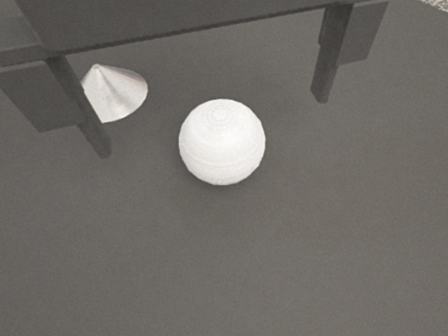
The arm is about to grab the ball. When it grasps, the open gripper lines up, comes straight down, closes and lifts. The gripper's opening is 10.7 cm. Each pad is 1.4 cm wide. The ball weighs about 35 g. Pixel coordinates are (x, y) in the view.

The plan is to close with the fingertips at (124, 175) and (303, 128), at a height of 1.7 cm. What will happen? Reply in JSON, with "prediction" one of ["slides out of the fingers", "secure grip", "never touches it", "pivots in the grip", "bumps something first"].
{"prediction": "secure grip"}
